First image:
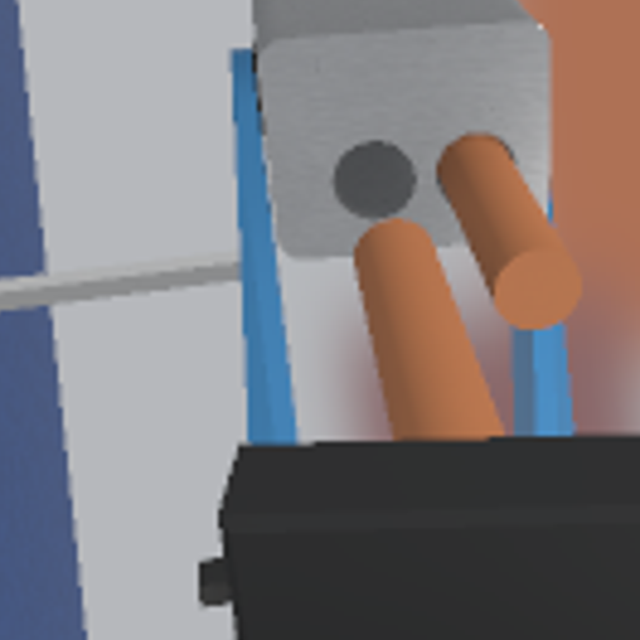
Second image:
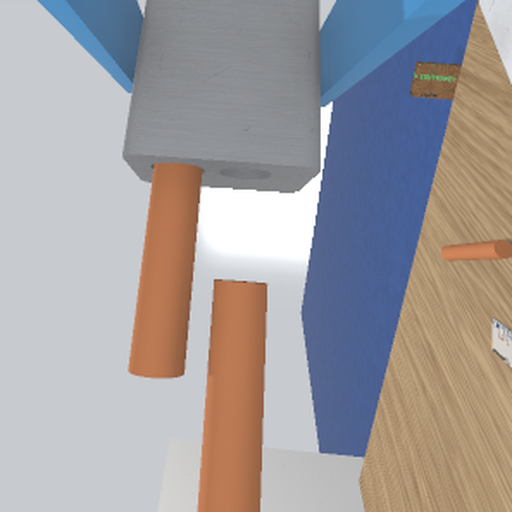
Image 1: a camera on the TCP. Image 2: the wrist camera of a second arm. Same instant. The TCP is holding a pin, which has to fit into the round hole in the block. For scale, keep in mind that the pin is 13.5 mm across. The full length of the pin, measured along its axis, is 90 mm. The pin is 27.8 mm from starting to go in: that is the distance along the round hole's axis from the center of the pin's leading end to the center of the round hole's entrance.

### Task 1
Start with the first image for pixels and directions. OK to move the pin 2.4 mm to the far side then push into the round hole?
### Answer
No. That move goes the wrong way. Shift the pin 2.4 mm to the near side. Then slide it straight in.
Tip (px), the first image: (394, 257)
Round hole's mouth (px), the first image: (374, 181)
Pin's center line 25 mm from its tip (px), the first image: (416, 329)
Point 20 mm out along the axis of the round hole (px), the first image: (387, 224)
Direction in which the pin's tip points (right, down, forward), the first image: [-0.17, -0.51, 0.84]
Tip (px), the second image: (240, 281)
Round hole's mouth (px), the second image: (246, 173)
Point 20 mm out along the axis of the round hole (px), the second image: (242, 249)
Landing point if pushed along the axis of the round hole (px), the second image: (246, 172)
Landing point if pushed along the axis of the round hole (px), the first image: (375, 193)
